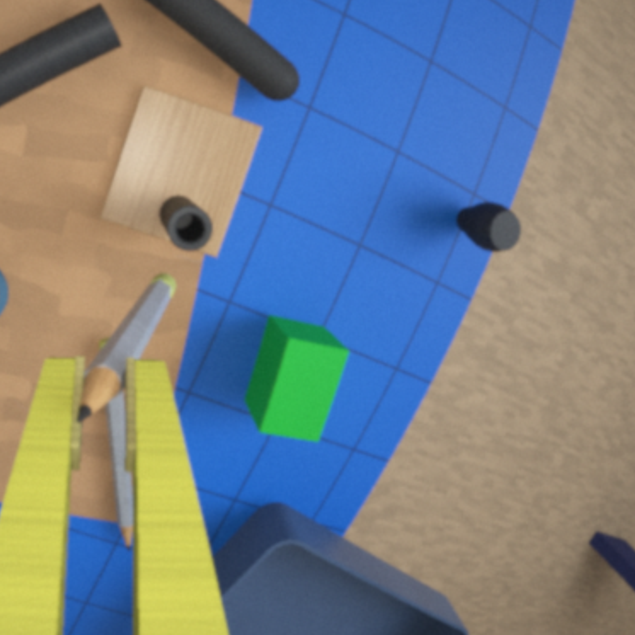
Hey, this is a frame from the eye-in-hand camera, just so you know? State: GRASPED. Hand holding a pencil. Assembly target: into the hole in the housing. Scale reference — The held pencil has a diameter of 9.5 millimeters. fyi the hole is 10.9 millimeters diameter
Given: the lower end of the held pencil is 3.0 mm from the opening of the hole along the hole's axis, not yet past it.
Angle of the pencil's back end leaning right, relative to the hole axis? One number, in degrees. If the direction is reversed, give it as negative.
-11.3
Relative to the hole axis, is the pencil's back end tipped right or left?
Left
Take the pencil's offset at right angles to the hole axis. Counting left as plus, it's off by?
10 mm
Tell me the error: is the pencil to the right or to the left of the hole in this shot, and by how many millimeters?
To the left, 10 millimeters
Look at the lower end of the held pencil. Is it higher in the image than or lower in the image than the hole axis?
Lower
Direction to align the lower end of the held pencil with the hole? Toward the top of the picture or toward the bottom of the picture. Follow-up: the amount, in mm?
21 mm up
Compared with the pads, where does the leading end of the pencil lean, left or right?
Right
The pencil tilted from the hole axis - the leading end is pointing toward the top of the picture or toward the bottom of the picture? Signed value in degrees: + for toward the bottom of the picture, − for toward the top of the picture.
1.0
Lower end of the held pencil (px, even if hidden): [163, 284]
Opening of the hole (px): [190, 228]
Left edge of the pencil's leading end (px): [154, 284]
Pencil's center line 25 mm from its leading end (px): [154, 299]
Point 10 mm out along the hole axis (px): [193, 232]
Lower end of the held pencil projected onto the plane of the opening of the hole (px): [163, 282]
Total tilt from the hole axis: 11.4 degrees
